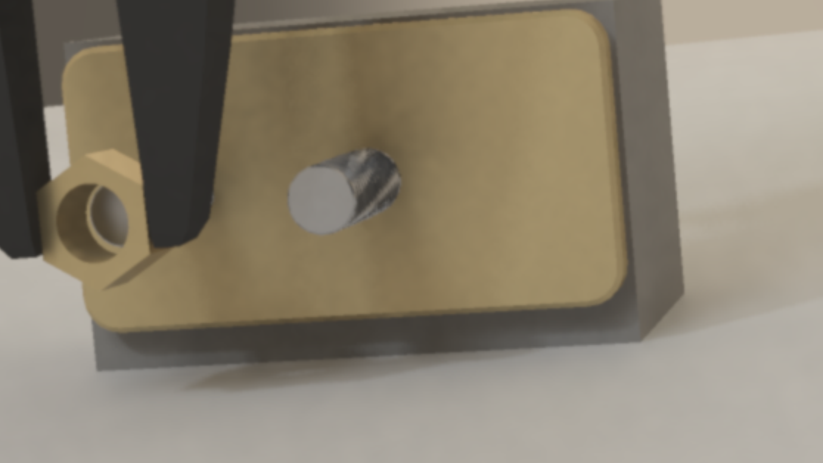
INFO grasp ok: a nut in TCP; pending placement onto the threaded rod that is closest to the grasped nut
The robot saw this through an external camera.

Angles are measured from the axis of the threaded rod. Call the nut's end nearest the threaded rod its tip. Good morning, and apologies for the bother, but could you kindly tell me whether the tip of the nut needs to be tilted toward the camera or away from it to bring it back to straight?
Away
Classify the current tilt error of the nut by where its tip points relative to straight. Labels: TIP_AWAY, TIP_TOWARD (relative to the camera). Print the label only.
TIP_TOWARD
